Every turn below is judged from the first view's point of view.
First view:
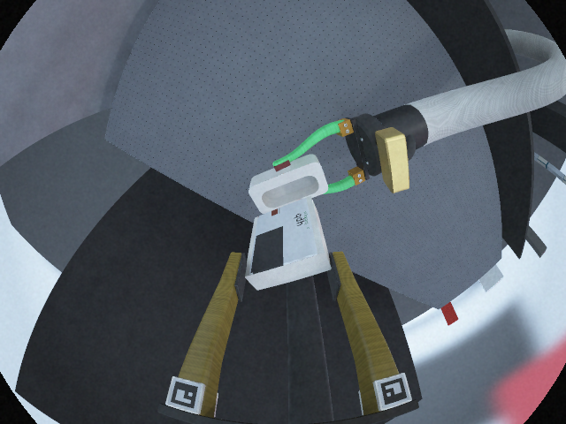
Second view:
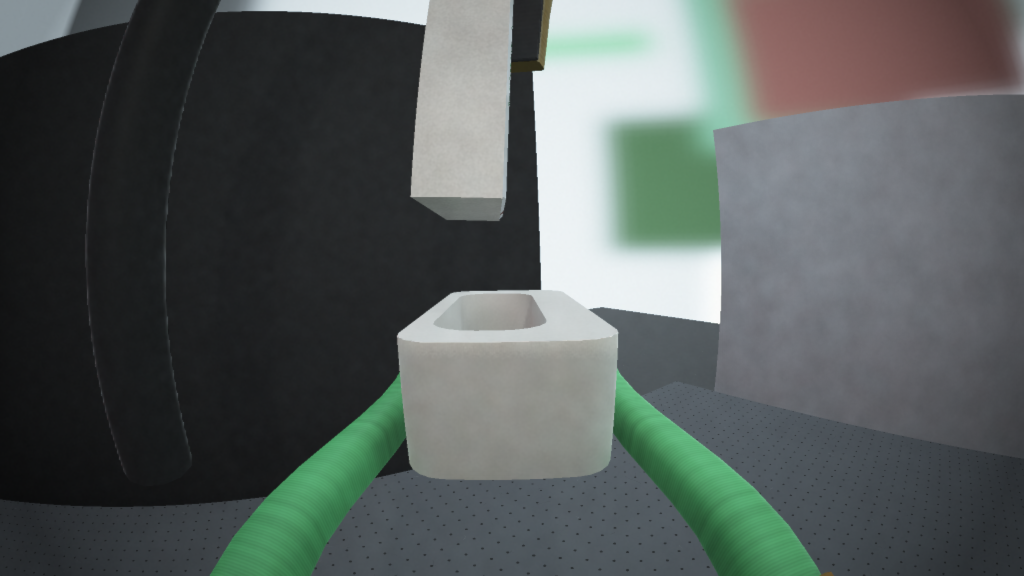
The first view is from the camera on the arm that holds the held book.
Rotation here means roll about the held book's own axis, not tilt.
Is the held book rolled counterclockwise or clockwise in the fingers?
Counterclockwise

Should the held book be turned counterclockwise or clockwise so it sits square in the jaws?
Clockwise
